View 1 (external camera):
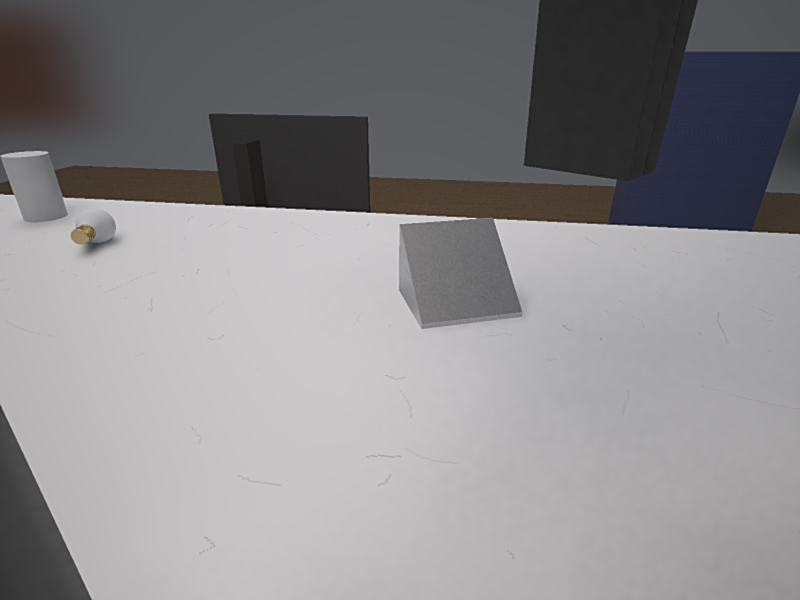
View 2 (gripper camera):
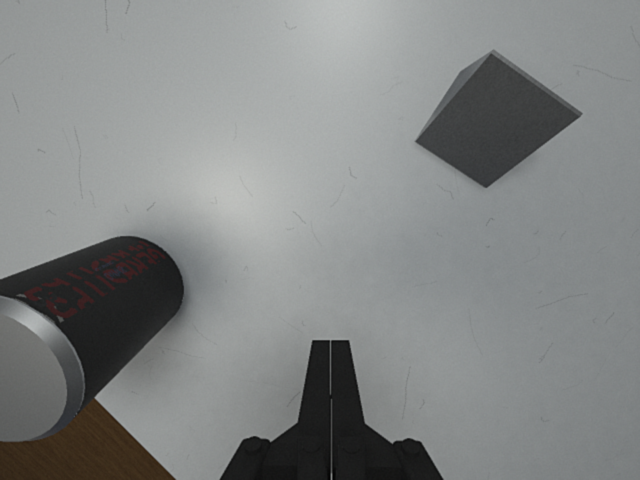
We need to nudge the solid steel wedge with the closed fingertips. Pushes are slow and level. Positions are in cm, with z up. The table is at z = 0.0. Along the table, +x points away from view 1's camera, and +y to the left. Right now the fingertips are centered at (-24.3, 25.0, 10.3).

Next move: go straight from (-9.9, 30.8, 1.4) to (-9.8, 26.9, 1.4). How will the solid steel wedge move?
It slides along with almost no turn.
